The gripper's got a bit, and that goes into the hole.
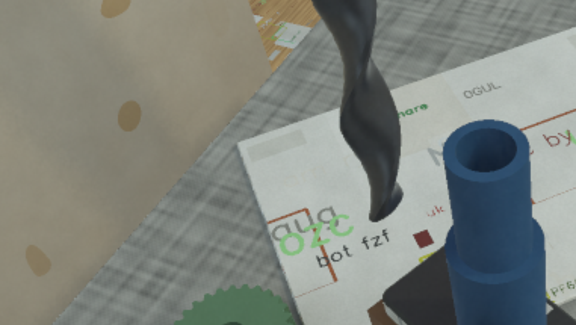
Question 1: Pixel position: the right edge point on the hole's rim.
x=516, y=144
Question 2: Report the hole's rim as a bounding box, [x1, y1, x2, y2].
[455, 128, 516, 172]
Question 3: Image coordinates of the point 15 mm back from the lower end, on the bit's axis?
x=367, y=115
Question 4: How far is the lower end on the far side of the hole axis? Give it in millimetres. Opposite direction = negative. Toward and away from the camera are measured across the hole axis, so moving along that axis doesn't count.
-8
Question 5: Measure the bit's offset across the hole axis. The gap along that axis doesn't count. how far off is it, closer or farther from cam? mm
closer, 8 mm
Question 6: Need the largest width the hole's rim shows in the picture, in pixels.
62
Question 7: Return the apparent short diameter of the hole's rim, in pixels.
44
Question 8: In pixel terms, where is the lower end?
x=386, y=204
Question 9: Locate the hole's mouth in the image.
x=486, y=149
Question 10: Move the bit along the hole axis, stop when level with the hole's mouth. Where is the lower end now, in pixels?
x=386, y=207
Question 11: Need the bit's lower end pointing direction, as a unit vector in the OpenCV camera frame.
[0.07, 0.74, 0.67]
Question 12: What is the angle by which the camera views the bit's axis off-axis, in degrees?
50
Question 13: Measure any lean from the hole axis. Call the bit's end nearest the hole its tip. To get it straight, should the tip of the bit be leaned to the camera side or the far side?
Lean it 8° to the far side.
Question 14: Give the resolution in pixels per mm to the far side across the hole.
4.8
